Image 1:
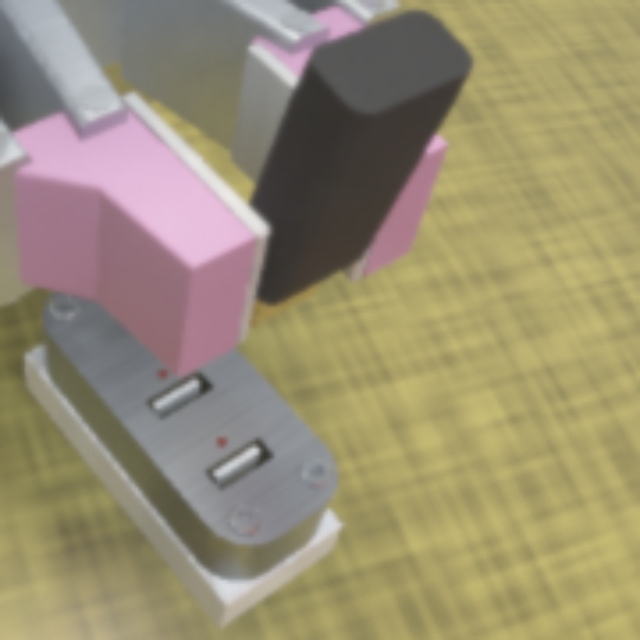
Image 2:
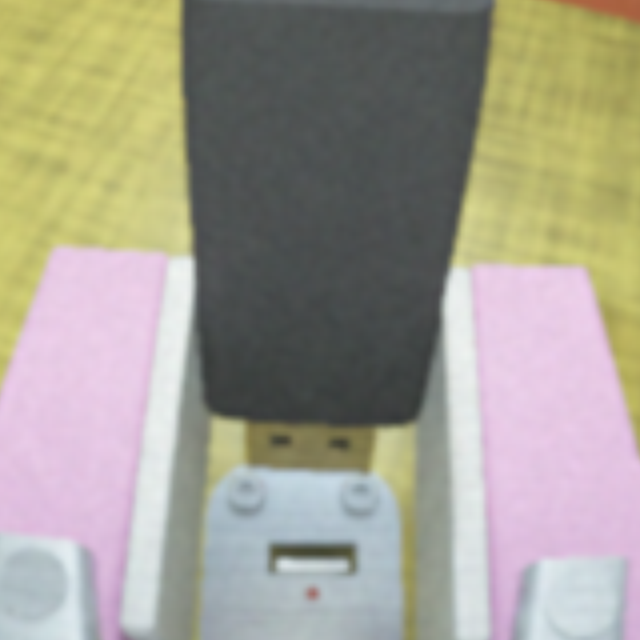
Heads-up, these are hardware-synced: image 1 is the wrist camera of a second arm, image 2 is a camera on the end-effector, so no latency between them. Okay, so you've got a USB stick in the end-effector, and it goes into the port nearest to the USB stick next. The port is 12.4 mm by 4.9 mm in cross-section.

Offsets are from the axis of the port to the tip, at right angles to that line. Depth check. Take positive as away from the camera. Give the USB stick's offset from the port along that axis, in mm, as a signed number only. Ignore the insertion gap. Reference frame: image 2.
-2

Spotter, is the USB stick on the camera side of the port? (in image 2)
Yes

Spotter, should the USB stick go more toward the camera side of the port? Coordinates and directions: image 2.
No

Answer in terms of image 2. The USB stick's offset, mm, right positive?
-1 mm

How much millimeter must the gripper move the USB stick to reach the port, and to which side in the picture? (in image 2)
1 mm to the right

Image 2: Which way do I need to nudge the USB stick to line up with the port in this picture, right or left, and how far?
Right, 1 mm

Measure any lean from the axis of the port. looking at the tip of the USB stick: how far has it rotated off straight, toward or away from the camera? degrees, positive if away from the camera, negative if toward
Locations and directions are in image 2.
-10°

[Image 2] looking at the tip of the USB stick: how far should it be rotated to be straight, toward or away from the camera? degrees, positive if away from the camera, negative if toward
+10°
